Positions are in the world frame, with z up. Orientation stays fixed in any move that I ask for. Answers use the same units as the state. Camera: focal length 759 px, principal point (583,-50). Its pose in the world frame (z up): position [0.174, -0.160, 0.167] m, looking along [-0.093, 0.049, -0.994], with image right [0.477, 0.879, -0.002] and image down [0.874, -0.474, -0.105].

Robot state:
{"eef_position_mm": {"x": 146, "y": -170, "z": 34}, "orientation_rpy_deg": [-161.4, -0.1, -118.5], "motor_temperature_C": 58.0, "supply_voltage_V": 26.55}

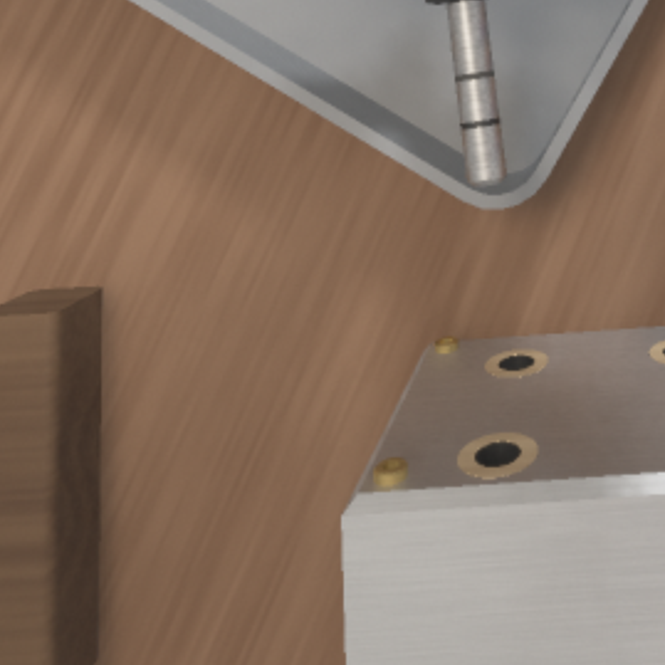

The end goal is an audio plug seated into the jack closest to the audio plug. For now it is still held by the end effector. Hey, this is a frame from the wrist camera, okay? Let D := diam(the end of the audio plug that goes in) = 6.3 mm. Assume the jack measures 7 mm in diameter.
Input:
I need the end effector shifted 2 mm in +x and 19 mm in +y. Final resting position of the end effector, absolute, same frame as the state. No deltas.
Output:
{"x": 148, "y": -151, "z": 34}

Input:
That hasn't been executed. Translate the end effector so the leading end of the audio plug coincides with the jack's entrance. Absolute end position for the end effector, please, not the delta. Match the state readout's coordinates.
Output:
{"x": 181, "y": -186, "z": 37}
